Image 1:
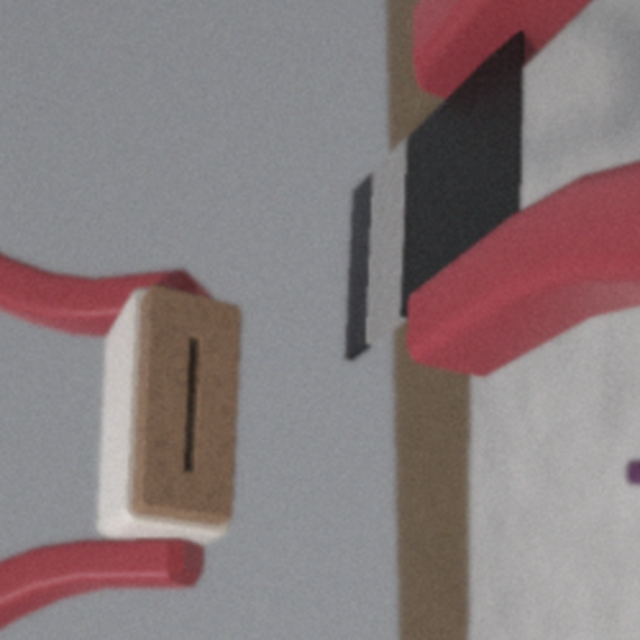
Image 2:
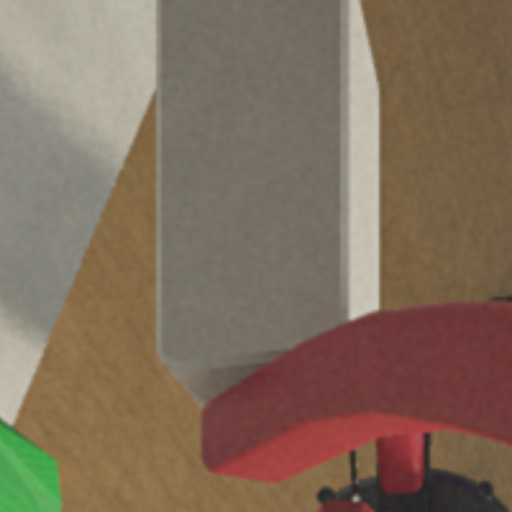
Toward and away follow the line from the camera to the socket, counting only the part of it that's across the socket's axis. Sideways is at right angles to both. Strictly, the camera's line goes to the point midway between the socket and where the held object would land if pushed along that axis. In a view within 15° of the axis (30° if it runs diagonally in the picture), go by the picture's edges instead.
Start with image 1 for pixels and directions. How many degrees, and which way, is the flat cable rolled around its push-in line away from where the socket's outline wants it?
4° clockwise.
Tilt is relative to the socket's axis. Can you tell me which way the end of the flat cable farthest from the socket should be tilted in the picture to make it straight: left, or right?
Left
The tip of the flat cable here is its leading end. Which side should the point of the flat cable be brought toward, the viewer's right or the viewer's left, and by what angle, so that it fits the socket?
The viewer's right, 8°
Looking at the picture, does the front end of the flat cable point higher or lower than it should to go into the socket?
lower
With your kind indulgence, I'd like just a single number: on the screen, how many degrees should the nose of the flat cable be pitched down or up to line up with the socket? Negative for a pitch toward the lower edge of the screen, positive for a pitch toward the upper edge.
+7°
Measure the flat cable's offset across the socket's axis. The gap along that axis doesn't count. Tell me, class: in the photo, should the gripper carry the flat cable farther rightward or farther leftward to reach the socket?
It should carry it farther leftward.
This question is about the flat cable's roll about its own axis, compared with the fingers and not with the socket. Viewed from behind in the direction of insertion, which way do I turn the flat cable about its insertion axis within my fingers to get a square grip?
Anticlockwise
